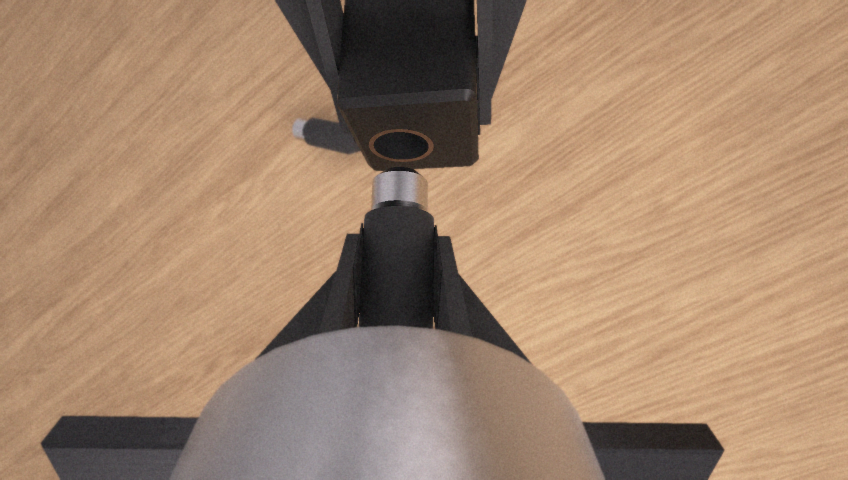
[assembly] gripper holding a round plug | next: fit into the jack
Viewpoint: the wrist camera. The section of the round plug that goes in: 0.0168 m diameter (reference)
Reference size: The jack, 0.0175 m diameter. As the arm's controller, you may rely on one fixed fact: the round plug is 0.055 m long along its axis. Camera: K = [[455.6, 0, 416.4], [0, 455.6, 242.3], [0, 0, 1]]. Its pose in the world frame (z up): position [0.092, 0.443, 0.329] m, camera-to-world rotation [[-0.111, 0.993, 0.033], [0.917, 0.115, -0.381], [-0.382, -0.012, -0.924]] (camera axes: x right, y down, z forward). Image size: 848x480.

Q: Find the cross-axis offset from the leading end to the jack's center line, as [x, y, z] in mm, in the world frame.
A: [1.2, -1.3, -3.0]
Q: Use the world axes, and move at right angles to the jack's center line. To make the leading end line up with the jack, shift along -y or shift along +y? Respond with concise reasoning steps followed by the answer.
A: Move right ≈ 0.0 mm, along [-0.08, 0.90, -0.42]
Move farther from the camera ≈ 3.5 mm, along [0.33, -0.37, -0.87]
y: 0.0 × 0.9 + 3.5 × -0.37 = -1.3 mm
Final answer: -y
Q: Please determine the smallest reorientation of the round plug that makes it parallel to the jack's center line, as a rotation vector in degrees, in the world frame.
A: [0, 0, 0]
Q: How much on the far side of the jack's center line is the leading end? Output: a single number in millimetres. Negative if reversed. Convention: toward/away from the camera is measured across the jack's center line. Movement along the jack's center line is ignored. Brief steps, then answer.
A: Leading end at [400, 175], jack at [401, 146]
Gap along the axis ≈ 11.9 mm
Pushed straight in, it lands at [401, 140]
Its miss has a component of 5.6 px closer to the camera
Scale that way ≈ 1.61 px/mm
Offset = 5.6 / 1.61 = 3.5 mm
Final answer: -3.5
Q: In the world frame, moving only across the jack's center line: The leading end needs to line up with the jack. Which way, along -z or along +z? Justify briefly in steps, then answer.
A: Move right ≈ 0.0 mm, along [-0.08, 0.90, -0.42]
Move farther from the camera ≈ 3.5 mm, along [0.33, -0.37, -0.87]
z: 0.0 × -0.42 + 3.5 × -0.87 = -3.0 mm
Final answer: -z
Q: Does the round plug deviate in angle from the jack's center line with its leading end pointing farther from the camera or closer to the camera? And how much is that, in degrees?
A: 0°
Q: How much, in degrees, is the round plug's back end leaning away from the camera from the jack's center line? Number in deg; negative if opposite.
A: 0
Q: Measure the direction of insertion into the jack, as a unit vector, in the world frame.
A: [-0.94, -0.21, -0.27]
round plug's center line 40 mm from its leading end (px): [396, 307]
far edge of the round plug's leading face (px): [400, 183]
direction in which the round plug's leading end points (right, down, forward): [0.01, -0.95, 0.30]
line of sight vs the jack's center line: 61°
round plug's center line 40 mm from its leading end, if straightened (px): [396, 307]
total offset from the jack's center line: 3.5 mm
